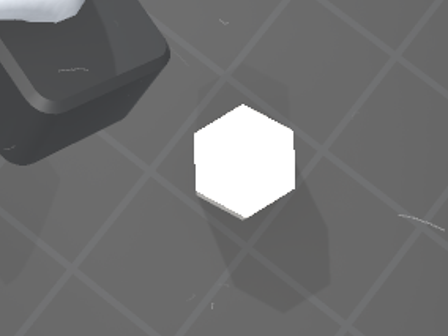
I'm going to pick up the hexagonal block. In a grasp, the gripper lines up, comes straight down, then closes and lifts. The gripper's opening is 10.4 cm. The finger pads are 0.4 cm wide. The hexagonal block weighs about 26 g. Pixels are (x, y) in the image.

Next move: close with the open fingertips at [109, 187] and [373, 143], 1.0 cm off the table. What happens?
It's held firmly, and lifts cleanly.
